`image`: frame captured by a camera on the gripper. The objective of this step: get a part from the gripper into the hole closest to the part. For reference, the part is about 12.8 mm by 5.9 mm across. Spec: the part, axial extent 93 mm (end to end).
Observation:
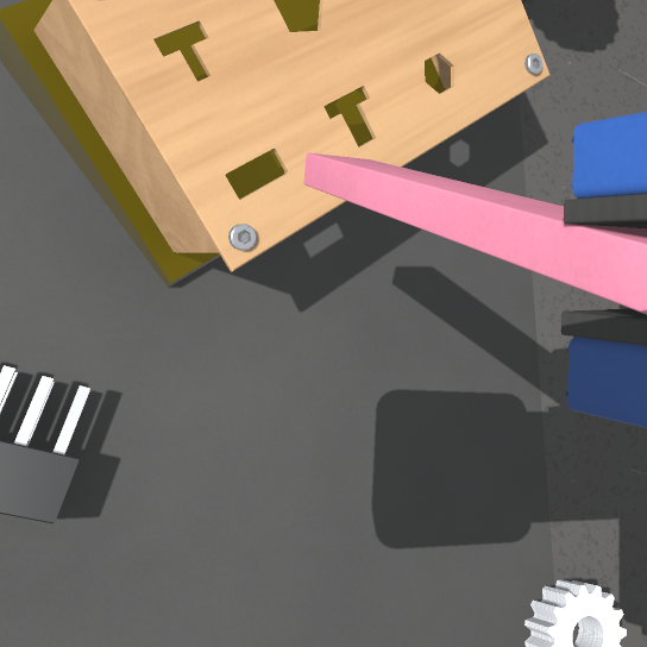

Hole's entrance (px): (257, 173)
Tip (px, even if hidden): (337, 171)
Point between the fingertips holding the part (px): (620, 268)
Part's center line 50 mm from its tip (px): (472, 212)
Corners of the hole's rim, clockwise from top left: (224, 174), (274, 147), (288, 172), (239, 200)
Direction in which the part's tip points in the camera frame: [-0.52, -0.23, 0.82]
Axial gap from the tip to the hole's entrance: 32.3 mm
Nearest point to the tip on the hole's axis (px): (323, 160)
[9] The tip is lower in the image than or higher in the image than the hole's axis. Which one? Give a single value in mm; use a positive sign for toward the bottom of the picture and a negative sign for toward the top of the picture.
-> 2.6
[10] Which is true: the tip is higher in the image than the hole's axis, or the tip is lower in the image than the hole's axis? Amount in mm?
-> Lower, 2.6 mm
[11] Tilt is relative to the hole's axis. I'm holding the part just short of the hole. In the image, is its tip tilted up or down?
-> Up
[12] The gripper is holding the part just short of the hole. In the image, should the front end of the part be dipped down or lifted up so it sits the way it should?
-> down
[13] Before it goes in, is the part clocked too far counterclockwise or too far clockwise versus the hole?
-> clockwise
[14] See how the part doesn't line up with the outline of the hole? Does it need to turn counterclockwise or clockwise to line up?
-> counterclockwise
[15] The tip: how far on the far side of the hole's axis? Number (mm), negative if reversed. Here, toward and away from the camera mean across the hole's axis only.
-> 2.3
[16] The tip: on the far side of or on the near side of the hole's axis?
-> Far side
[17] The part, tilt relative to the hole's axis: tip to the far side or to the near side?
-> Far side
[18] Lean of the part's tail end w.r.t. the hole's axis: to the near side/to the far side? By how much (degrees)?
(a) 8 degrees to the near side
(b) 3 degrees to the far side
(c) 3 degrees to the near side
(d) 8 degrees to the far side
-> a
